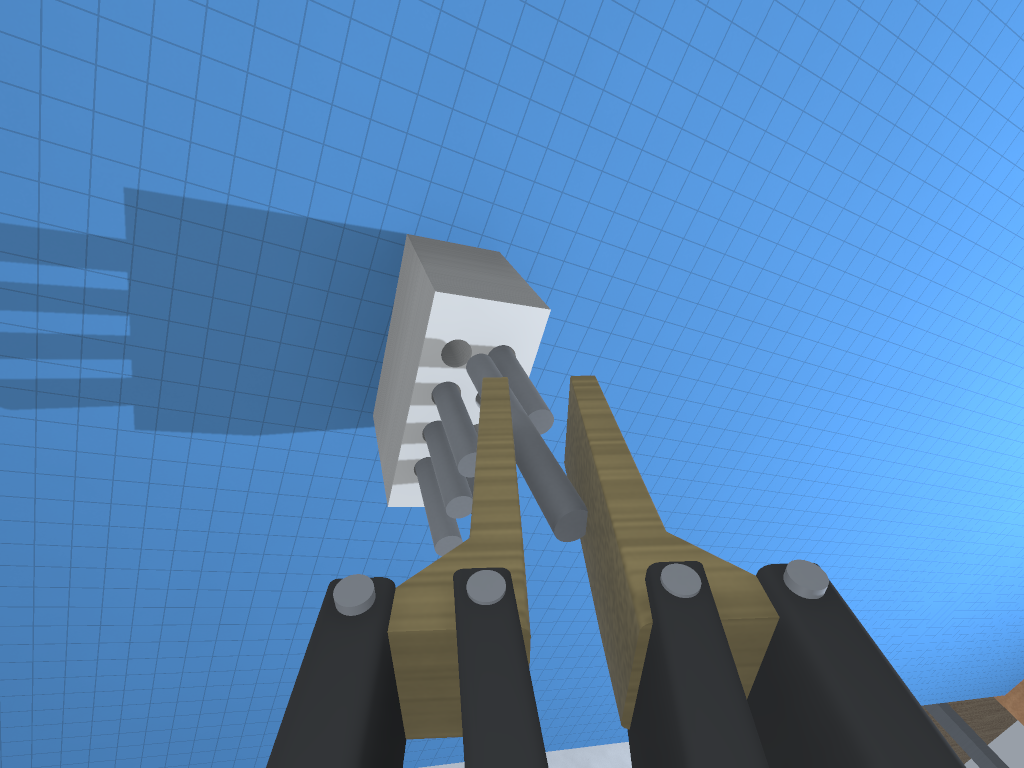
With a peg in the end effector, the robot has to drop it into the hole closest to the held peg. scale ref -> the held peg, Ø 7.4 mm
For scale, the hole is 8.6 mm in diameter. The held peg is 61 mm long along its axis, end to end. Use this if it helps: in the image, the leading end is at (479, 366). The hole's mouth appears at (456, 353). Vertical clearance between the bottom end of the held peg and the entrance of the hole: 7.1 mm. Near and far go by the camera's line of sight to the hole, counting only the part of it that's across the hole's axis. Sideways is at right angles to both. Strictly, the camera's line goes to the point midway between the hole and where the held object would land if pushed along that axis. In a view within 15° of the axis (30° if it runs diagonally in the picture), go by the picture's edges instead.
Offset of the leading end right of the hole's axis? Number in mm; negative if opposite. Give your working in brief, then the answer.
Leading end at (479, 366), hole at (456, 353)
Gap along the axis ≈ 7.1 mm
Pushed straight in, it lands at (473, 353)
Its miss has a component of 14.8 px right
Scale that way ≈ 3.65 px/mm
Offset = 14.8 / 3.65 = 4.1 mm
=> 4.1
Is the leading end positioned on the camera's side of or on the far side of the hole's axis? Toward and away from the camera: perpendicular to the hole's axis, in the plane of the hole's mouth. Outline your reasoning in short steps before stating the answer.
Leading end at (479, 366), hole at (456, 353)
Gap along the axis ≈ 7.1 mm
Pushed straight in, it lands at (473, 353)
Its miss has a component of 7.2 px away from the camera
Scale that way ≈ 3.15 px/mm
Offset = 7.2 / 3.15 = 2.3 mm
=> Far side
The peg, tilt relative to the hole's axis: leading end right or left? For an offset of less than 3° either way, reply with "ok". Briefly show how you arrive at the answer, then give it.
Leading end at (479, 366)
50 mm back along its center line: (549, 484)
If it were straight, that would be at (543, 490)
The difference has a component of 7.7 px right
At about 5.23 px/mm, that's 7.7 / 5.23 = 1.5 mm
Its rear end leans asin(1.5 / 50) = 2° that way, so its leading end points left
=> ok
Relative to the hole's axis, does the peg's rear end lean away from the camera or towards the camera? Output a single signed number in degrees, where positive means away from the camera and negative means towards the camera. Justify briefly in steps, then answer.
Leading end at (479, 366)
50 mm back along its center line: (549, 484)
If it were straight, that would be at (543, 490)
The difference has a component of 2.8 px towards the camera
At about 3.66 px/mm, that's 2.8 / 3.66 = 0.8 mm
Its rear end leans asin(0.8 / 50) = 1° that way, so its leading end points away from the camera
=> -1
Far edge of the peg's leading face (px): (484, 376)
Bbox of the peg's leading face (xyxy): [466, 353, 492, 378]
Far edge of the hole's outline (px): (462, 365)
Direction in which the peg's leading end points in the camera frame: [-0.31, -0.49, 0.82]
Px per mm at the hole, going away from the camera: 3.2
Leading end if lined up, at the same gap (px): (462, 366)
